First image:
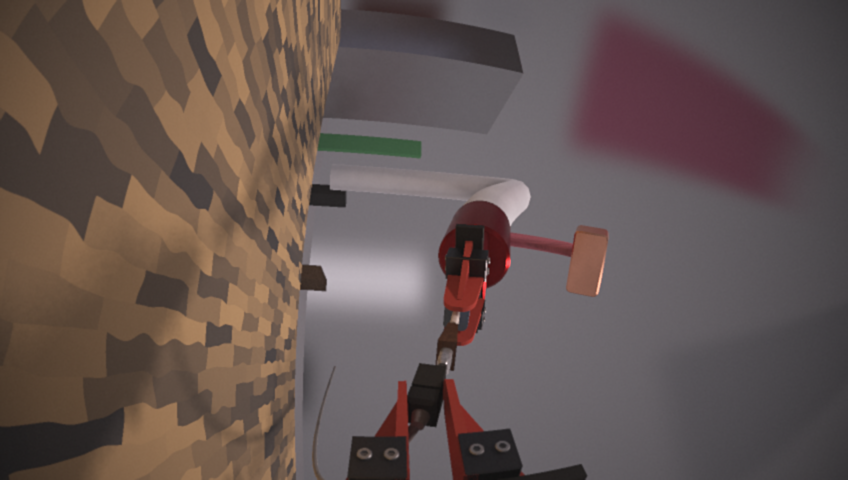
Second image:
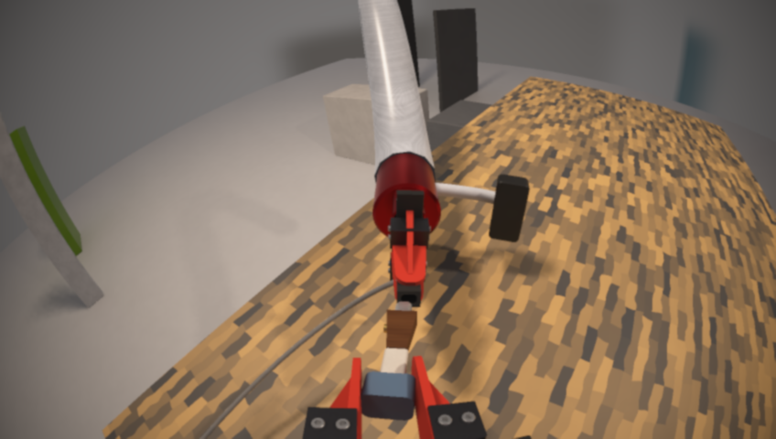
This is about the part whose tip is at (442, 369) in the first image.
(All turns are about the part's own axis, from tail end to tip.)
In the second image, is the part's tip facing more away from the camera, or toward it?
away
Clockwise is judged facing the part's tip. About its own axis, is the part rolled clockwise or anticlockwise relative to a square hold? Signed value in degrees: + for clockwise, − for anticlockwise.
3
